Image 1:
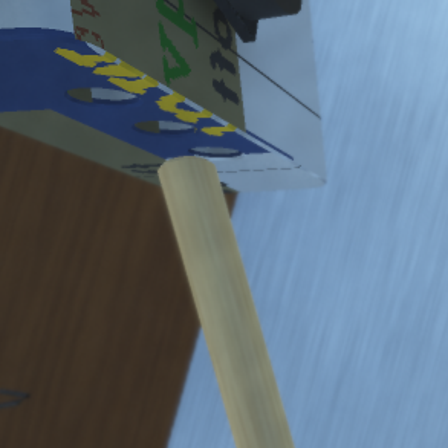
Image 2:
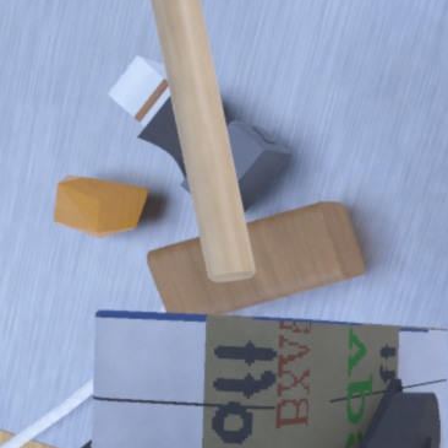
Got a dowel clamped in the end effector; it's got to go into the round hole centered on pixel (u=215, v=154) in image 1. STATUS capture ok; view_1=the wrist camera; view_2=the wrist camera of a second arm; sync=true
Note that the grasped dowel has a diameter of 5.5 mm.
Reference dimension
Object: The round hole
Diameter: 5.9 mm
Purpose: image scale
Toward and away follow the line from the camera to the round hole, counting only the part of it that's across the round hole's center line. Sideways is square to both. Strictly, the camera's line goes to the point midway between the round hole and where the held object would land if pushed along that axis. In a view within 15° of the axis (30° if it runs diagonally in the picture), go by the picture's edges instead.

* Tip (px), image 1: (185, 164)
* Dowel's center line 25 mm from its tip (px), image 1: (252, 398)
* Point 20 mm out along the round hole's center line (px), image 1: (235, 323)
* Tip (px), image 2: (233, 279)
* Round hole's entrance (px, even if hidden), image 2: (316, 322)
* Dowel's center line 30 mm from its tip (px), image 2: (183, 37)
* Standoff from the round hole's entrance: 4.9 mm
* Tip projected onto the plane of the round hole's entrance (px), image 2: (232, 317)
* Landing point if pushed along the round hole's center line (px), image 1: (179, 115)
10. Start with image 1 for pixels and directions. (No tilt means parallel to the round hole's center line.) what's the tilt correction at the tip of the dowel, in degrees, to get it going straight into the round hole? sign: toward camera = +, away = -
+9°
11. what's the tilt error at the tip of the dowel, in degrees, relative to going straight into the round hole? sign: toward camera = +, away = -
-9°
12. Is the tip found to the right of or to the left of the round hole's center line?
Left
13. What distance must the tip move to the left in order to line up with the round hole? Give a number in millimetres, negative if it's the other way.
-3.1
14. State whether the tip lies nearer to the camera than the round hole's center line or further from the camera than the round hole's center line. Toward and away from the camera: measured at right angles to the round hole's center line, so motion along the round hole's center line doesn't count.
Nearer
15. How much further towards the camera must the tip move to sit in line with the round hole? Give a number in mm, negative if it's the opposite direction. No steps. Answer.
-15.4
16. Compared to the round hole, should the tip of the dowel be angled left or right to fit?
Right.
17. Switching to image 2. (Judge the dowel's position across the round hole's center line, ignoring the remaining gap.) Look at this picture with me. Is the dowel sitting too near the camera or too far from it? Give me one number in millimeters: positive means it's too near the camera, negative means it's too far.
+11.6 mm
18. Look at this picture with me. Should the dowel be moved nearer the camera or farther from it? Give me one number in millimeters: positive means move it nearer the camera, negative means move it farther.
-11.6 mm
